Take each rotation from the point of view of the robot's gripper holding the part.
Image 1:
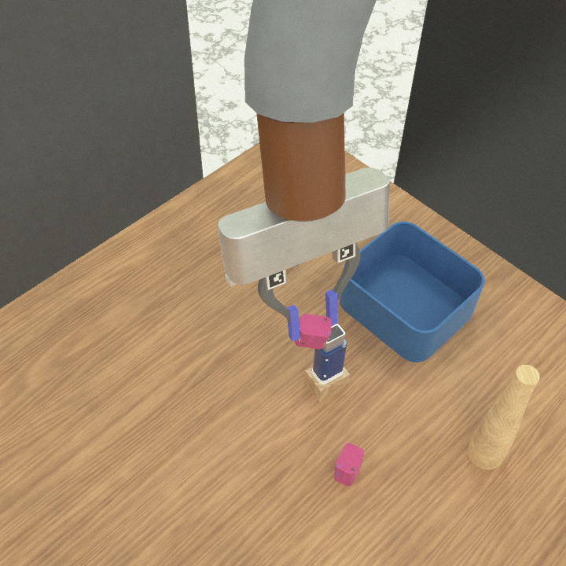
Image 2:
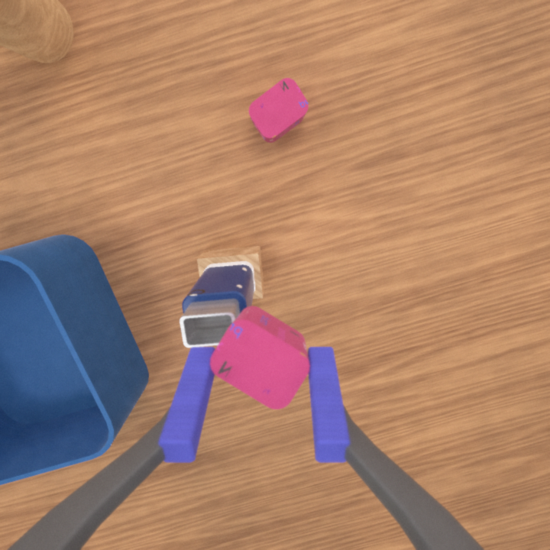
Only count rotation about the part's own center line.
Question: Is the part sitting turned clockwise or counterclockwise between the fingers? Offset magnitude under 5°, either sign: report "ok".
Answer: Clockwise
